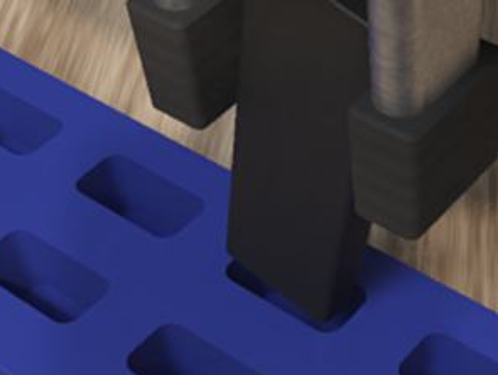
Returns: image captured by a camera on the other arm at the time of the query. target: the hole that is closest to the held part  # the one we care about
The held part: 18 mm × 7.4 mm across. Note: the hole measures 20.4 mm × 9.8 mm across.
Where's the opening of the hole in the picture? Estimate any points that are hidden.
[295, 283]
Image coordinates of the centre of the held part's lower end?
[289, 272]
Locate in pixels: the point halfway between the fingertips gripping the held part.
[321, 131]
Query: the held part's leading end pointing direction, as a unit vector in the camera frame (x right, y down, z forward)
[-0.18, 0.47, 0.86]
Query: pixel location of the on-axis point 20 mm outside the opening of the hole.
[280, 176]
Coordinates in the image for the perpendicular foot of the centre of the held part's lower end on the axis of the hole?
[293, 267]
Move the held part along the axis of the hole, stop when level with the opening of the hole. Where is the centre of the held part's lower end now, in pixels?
[291, 288]
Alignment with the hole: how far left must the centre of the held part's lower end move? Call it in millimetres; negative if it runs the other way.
-0.6
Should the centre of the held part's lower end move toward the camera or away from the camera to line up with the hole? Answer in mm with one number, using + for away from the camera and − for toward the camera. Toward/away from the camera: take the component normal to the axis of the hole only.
0.8
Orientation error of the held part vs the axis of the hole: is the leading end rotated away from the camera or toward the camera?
away
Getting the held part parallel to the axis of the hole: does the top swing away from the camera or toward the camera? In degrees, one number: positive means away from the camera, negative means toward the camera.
8
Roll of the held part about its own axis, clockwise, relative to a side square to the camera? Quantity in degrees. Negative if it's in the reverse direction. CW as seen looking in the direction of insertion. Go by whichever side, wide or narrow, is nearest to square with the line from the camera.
32
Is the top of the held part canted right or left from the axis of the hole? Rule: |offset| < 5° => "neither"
right
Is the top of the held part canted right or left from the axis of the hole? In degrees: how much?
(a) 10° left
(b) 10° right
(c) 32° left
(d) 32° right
b
